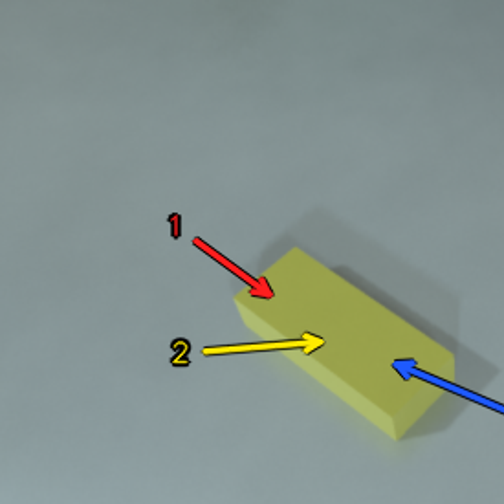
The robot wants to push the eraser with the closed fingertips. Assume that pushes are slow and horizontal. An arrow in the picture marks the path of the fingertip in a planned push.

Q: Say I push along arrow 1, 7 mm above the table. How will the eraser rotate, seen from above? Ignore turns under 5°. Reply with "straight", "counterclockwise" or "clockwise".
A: straight
